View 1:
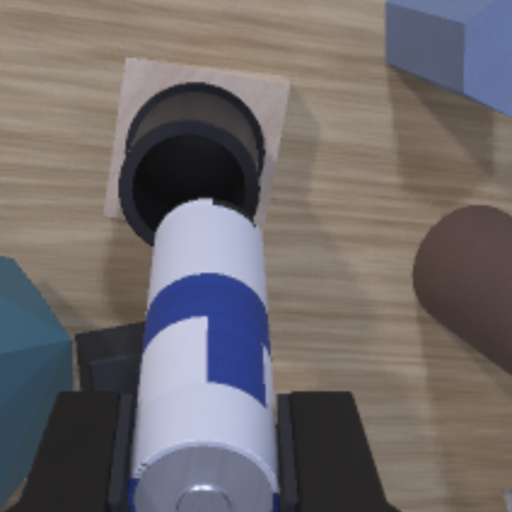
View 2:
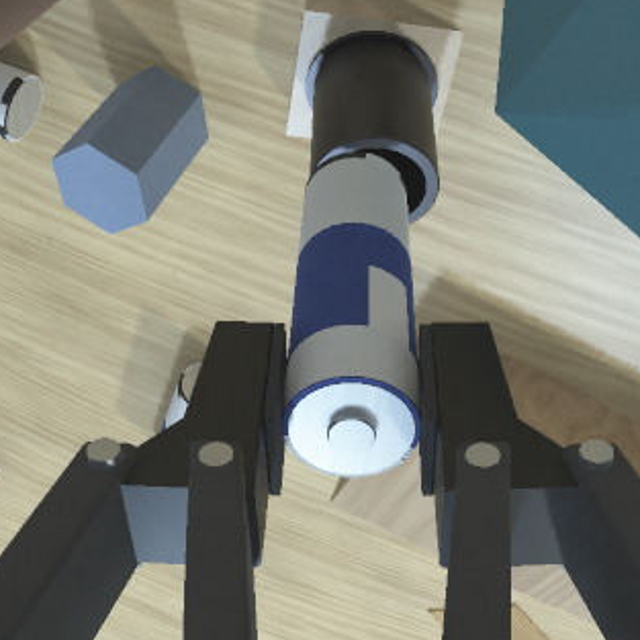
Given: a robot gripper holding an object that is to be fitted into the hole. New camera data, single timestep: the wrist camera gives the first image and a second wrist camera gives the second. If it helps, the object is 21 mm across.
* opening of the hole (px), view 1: [189, 190]
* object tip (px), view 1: [208, 246]
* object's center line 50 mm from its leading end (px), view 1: [205, 409]
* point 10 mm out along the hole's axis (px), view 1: [187, 202]
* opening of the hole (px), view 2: [374, 187]
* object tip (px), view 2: [355, 196]
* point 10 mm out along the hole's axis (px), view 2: [375, 219]
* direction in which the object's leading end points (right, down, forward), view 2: [0.00, -0.45, 0.89]
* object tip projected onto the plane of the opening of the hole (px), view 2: [355, 159]
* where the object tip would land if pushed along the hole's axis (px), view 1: [209, 229]
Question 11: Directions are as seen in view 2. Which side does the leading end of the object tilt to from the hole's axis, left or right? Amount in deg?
right, 0.5°
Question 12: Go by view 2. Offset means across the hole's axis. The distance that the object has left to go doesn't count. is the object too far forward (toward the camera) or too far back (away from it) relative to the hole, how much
too far forward, 8 mm
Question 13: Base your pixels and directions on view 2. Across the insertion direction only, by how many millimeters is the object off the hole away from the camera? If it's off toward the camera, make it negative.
-8 mm
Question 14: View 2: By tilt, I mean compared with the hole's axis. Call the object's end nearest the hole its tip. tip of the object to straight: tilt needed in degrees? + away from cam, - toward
-12.7°
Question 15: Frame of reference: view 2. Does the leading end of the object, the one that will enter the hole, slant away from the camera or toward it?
away
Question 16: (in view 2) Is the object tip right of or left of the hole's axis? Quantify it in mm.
left, 4 mm
